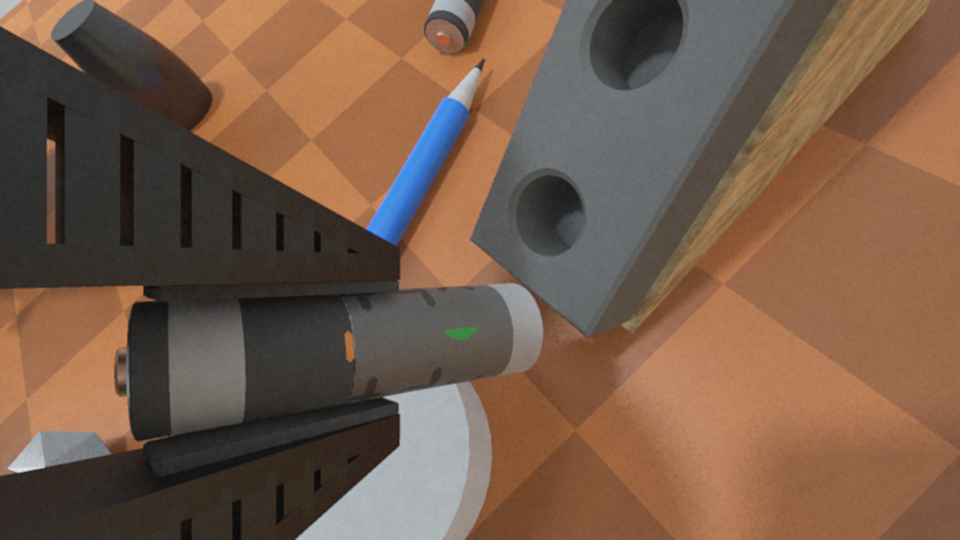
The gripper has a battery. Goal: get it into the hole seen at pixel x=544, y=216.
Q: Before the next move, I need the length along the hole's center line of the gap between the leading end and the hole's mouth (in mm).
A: 14.8 mm

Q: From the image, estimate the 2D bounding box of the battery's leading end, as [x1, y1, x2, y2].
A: [490, 283, 544, 371]

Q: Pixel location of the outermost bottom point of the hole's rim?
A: (551, 256)

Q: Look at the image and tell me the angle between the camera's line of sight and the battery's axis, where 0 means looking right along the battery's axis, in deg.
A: 52.9°

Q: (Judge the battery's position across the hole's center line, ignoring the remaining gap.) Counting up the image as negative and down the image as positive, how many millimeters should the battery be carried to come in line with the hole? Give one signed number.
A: -18.1 mm

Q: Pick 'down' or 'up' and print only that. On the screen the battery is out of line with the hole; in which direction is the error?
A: down

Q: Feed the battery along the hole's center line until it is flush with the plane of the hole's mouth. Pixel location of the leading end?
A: (565, 311)

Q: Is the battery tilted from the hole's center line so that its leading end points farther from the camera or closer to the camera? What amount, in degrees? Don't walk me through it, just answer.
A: closer, 13.0°

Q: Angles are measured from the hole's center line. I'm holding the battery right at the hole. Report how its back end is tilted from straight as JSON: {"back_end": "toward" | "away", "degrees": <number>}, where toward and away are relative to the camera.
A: {"back_end": "away", "degrees": 13.0}

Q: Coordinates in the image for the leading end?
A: (515, 327)

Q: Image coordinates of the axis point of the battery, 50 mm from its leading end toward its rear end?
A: (132, 370)

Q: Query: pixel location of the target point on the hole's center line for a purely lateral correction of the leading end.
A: (492, 219)

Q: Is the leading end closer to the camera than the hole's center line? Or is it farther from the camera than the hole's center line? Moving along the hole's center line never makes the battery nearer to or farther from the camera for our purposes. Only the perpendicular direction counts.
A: closer

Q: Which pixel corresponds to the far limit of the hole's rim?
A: (512, 225)

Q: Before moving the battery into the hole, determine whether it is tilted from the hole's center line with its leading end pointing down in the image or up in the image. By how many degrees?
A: down, 6.9°

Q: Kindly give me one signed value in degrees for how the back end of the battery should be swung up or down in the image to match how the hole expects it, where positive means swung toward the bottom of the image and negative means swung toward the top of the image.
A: +6.9°
